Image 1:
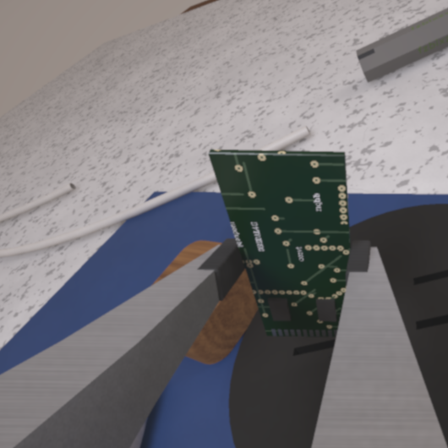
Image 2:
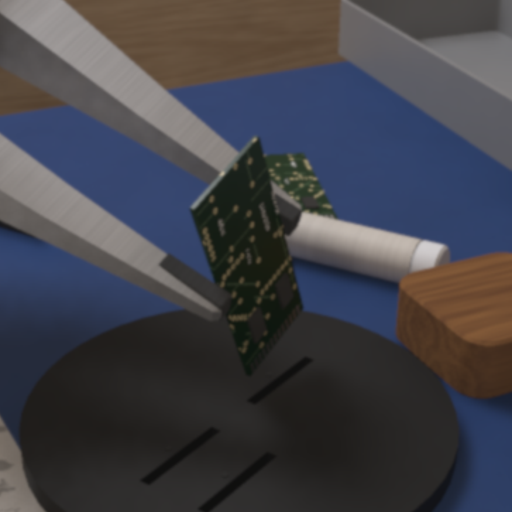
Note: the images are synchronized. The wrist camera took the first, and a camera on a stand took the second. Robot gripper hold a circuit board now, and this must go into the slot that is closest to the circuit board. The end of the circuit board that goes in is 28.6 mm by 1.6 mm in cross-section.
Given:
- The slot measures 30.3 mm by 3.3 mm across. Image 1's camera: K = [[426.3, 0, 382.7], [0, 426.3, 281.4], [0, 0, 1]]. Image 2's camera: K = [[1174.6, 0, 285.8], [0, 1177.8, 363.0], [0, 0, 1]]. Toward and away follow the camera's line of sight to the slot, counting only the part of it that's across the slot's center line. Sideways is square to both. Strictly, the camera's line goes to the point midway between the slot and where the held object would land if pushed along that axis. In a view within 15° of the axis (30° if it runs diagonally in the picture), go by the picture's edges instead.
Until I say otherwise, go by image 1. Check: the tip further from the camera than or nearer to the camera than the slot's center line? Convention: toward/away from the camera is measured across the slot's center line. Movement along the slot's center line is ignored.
nearer

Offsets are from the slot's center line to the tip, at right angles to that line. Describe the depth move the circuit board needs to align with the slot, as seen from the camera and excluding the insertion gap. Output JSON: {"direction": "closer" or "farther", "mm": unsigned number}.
{"direction": "farther", "mm": 1.7}

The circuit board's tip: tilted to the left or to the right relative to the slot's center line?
left

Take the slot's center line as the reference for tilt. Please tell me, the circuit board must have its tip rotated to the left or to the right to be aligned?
To the right.
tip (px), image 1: (311, 335)
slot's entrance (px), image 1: (331, 343)
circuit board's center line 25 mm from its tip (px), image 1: (301, 284)
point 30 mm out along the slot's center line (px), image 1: (287, 292)
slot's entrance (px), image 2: (281, 379)
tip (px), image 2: (275, 341)
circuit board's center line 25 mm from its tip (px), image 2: (258, 284)
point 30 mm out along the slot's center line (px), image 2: (283, 290)
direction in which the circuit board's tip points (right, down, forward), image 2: [0.18, 0.62, 0.76]
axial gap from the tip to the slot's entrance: 11.5 mm
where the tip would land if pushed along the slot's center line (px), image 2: (274, 374)
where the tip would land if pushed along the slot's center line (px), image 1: (327, 352)

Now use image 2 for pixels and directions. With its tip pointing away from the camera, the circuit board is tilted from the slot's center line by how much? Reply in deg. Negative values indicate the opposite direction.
19

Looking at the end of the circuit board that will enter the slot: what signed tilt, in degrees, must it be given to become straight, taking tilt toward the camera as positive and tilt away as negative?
19°
